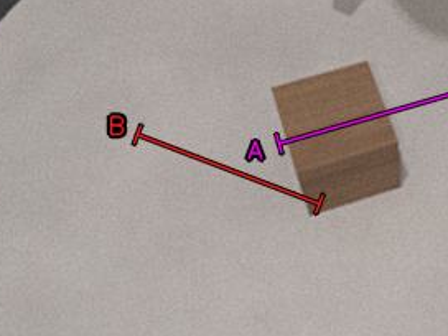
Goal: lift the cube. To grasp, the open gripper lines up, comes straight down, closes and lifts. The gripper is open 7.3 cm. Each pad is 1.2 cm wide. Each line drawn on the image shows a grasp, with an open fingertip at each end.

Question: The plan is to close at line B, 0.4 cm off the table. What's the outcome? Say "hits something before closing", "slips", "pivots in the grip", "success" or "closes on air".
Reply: hits something before closing
